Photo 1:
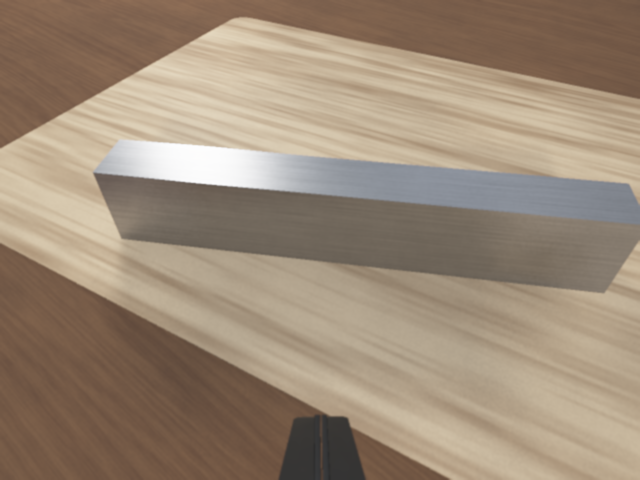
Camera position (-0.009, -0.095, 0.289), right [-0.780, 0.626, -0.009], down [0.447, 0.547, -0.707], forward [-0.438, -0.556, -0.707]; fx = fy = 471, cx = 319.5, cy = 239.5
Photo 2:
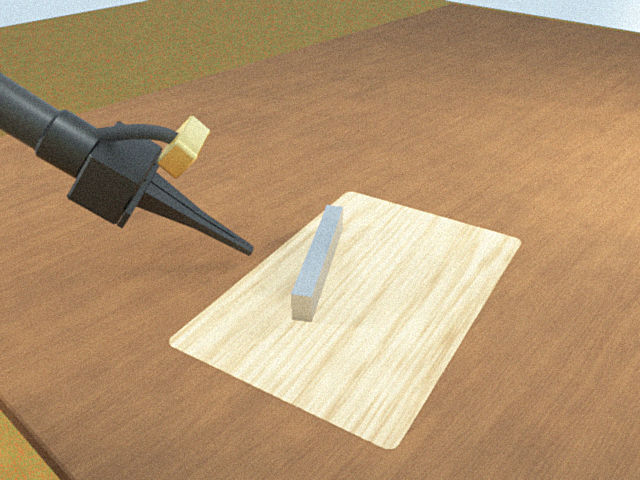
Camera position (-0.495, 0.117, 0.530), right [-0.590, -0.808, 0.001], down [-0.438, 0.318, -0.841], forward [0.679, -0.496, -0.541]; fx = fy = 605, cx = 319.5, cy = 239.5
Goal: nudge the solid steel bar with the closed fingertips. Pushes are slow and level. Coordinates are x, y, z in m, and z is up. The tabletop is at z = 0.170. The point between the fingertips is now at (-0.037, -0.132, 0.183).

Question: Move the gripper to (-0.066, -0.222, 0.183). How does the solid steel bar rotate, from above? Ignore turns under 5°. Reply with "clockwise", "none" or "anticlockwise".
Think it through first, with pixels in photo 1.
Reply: The push goes from (321, 426) to (226, 184).
In photo 1, it goes mostly up.
The center of mass is at (352, 213).
The push's line passes left of the center of mass.
Pushing up, left of the center of mass, turns it clockwise.
Answer: clockwise
